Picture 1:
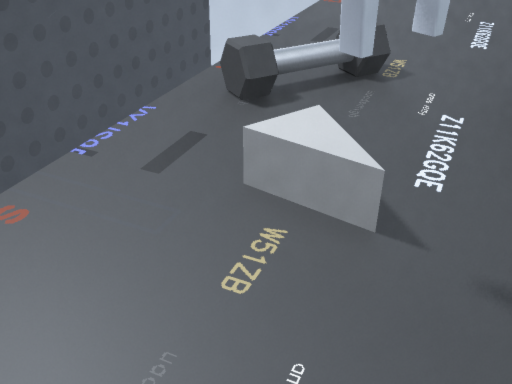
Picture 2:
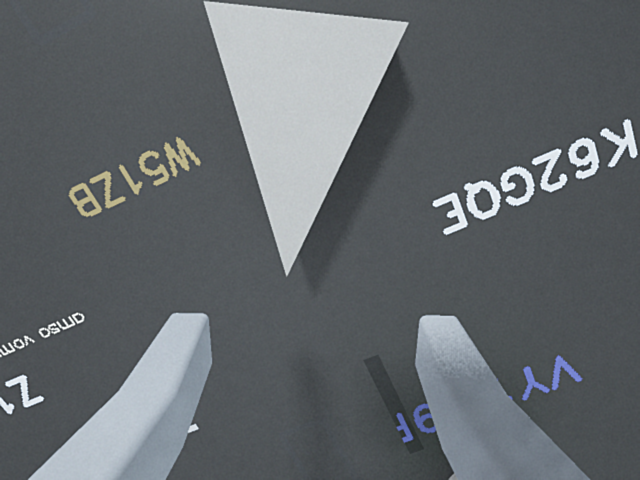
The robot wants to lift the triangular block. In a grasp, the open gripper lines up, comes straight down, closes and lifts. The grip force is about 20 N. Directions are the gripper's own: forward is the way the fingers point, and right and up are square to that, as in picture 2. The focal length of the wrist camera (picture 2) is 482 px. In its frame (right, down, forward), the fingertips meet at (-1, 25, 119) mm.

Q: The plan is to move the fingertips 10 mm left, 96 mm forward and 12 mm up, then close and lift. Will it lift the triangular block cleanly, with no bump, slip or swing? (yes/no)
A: yes

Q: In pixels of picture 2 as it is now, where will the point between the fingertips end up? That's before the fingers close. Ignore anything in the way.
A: (292, 191)

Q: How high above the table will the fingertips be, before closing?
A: 14 mm
